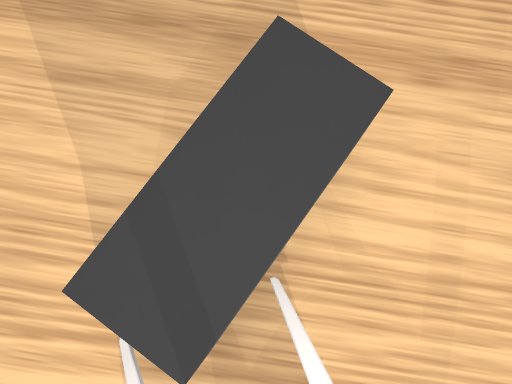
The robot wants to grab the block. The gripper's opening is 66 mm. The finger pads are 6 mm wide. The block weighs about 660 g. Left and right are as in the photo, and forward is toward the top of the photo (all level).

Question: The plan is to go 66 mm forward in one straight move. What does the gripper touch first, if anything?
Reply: The block
